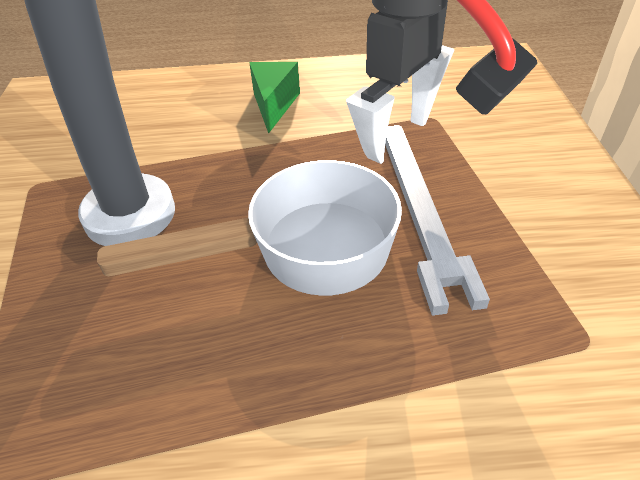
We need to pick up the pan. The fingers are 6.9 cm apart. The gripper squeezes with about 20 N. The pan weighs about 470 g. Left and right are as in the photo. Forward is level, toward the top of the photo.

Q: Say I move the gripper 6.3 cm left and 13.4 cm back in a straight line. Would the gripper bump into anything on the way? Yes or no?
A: No
